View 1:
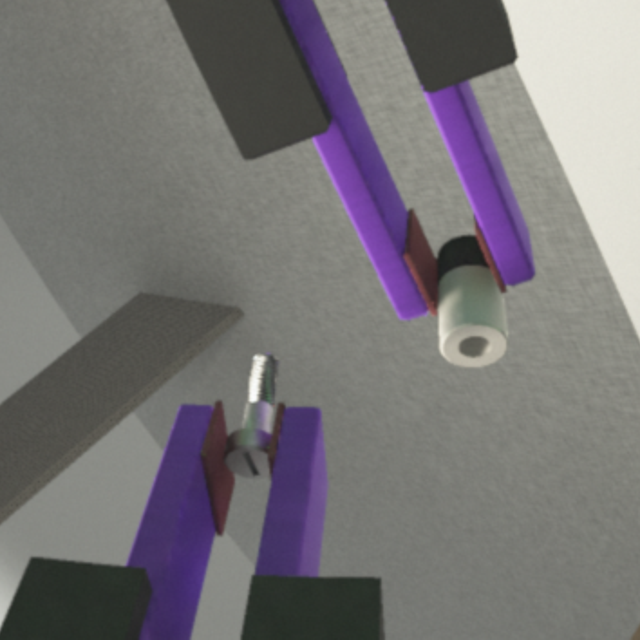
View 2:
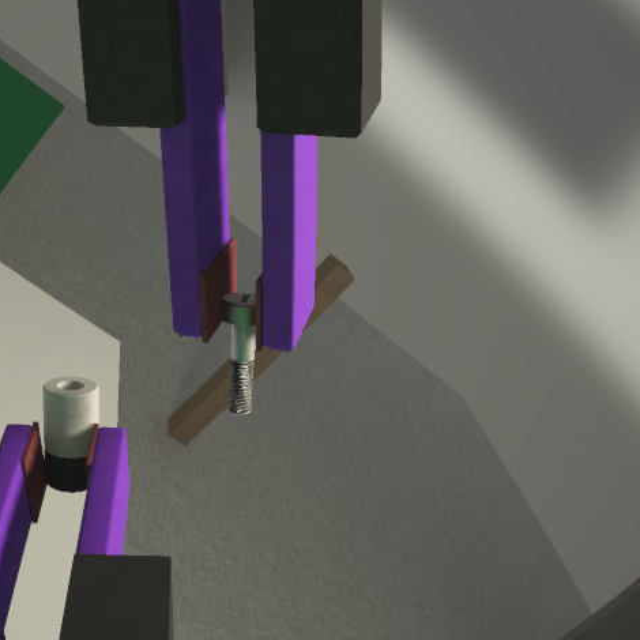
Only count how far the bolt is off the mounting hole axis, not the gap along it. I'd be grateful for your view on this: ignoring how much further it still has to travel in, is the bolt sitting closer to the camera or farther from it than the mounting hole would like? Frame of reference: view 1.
farther
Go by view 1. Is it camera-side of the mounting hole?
No.
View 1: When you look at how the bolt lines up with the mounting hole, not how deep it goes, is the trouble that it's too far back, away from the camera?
Yes
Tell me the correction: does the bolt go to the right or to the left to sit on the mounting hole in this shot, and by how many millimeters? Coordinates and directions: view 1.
To the right, 37.7 millimeters
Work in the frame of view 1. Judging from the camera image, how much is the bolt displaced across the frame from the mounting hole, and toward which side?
37.7 mm toward the left
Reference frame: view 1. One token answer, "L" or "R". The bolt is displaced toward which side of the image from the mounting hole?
L
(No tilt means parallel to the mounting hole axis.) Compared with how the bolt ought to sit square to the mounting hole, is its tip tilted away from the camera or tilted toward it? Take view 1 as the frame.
Away from the camera
